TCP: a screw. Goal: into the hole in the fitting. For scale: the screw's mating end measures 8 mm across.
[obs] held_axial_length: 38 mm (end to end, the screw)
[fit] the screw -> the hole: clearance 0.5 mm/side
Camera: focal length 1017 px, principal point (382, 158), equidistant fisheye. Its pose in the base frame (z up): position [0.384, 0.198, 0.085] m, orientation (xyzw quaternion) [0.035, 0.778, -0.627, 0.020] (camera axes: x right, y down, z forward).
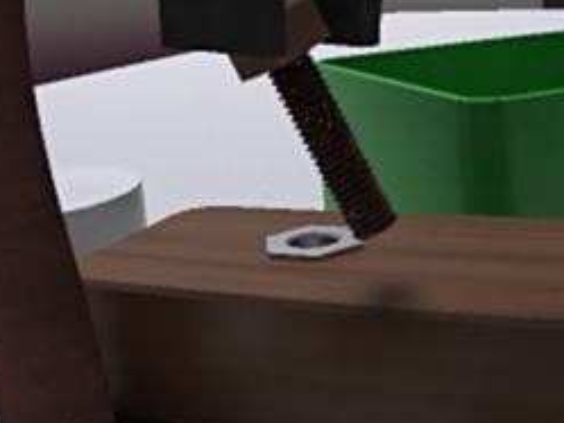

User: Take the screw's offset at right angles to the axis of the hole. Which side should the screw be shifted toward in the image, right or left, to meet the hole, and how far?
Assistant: Left, 10.7 mm
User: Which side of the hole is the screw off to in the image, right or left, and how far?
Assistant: Right, 10.7 mm
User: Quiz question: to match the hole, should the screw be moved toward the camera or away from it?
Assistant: Away from it
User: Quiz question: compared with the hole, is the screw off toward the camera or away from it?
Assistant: Toward it
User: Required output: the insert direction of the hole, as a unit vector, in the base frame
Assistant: [0.00, 0.00, -1.00]
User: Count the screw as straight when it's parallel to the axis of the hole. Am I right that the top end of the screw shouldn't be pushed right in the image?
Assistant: No
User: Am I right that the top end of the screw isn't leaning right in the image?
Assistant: Yes
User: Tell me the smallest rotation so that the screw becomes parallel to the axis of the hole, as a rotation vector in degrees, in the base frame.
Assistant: [2, -23, 0]
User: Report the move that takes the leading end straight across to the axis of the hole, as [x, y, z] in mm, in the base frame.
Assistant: [11.4, -21.9, 0.0]
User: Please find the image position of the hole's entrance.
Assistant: (313, 239)
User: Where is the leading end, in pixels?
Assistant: (376, 228)
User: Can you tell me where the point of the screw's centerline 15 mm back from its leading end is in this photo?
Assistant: (332, 145)
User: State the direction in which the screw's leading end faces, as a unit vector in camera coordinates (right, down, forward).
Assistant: [0.45, 0.86, 0.24]
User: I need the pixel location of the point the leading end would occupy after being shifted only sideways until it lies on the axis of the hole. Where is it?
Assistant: (309, 198)
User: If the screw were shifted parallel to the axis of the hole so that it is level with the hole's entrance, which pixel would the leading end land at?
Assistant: (380, 274)
